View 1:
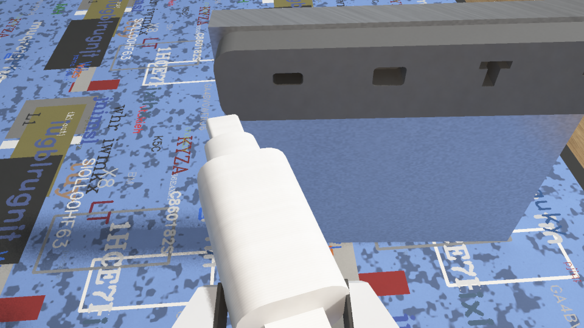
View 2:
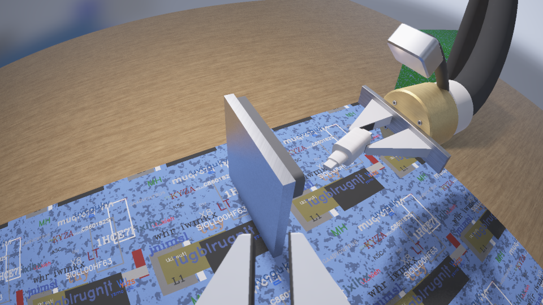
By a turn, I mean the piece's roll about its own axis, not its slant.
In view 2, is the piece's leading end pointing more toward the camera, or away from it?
Toward
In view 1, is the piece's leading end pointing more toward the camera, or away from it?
Away
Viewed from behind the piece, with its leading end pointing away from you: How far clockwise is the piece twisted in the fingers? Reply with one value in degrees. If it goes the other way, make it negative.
+6
